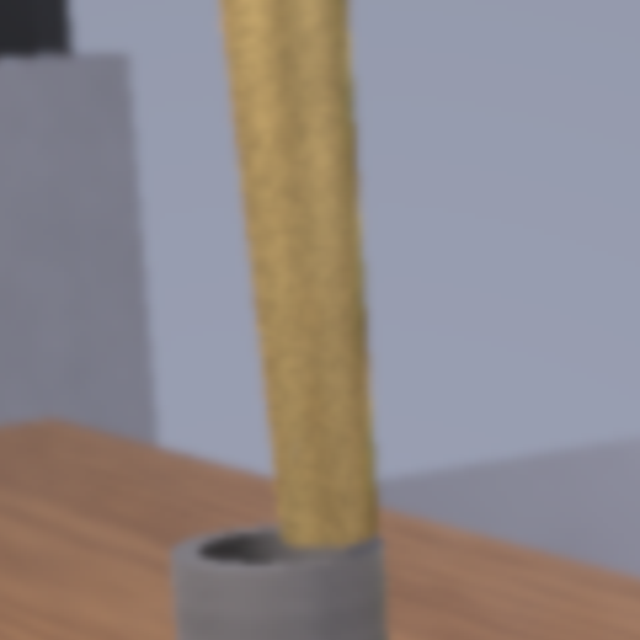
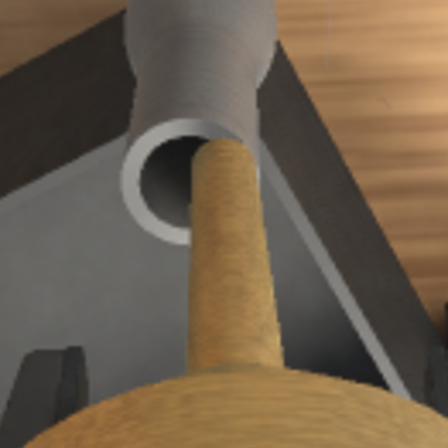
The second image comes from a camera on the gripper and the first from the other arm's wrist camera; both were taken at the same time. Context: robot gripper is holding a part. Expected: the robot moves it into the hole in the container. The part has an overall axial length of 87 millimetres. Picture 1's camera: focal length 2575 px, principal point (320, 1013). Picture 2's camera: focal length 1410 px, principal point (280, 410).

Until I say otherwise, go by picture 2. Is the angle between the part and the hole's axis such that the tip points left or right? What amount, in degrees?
2° left
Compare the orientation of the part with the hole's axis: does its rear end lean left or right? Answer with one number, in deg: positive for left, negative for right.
-2
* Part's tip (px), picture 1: (330, 534)
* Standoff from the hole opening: 1.3 mm
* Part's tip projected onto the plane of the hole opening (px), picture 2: (223, 163)
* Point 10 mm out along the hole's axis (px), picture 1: (269, 418)
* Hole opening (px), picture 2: (190, 183)
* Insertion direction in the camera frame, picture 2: [-0.03, -0.55, 0.83]
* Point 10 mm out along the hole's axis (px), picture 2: (188, 218)
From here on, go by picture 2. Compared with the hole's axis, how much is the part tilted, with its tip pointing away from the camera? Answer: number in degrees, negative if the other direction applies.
-3
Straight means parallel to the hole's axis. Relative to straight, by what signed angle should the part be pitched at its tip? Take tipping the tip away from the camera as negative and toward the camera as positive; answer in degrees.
-3°
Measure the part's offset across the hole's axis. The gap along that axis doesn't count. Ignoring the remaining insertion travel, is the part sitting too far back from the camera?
No.
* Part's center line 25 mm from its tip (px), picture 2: (229, 273)
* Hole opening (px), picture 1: (276, 546)
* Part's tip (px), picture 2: (223, 167)
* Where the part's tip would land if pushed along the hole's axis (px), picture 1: (331, 550)
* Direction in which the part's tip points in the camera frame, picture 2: [-0.06, -0.60, 0.80]
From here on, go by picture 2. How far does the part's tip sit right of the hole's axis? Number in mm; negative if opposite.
3.9
